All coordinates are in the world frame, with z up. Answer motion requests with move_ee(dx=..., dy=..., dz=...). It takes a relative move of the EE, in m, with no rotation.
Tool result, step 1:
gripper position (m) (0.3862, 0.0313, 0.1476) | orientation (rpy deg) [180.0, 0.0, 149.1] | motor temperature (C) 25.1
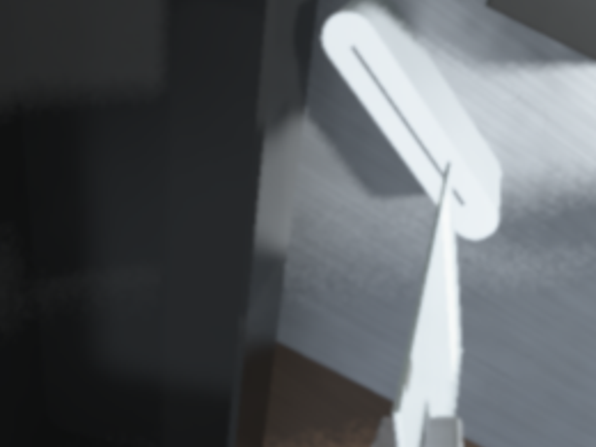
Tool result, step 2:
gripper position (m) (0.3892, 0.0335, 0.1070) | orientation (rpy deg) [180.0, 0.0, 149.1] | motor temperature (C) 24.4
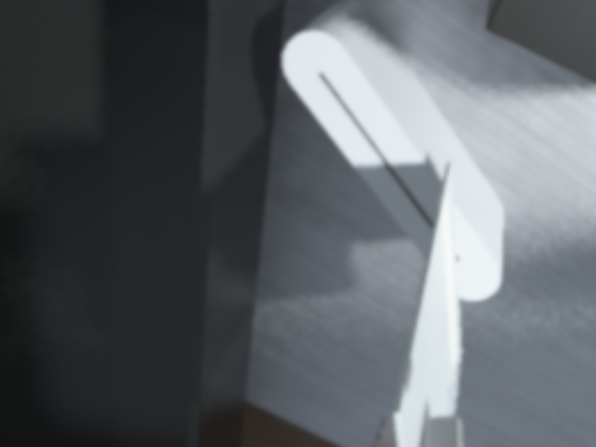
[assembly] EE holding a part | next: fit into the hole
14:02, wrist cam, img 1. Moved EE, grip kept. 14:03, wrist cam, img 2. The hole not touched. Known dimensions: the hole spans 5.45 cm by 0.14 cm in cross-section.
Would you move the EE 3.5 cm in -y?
move_ee(dx=0.0000, dy=-0.0350, dz=0.0000)
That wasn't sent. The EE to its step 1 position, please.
move_ee(dx=-0.0030, dy=-0.0022, dz=0.0406)
